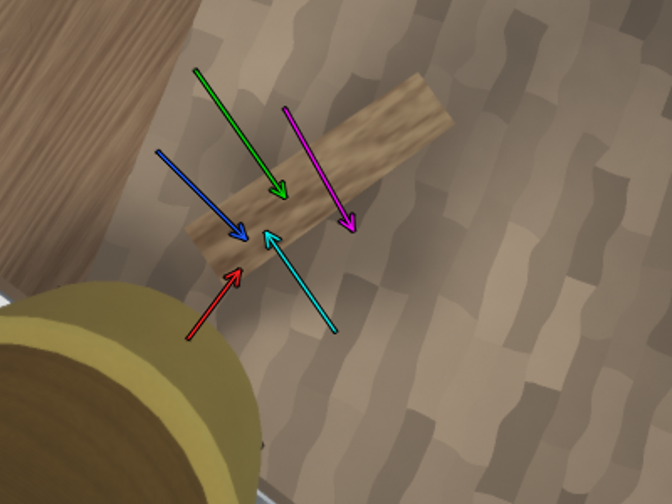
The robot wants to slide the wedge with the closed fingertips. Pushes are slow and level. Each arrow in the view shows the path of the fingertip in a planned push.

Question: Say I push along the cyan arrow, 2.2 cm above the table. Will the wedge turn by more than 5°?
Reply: Yes

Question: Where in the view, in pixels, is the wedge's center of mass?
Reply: (298, 194)

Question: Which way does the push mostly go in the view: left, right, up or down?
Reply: up

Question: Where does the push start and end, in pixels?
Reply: From (335, 331) to (266, 232)
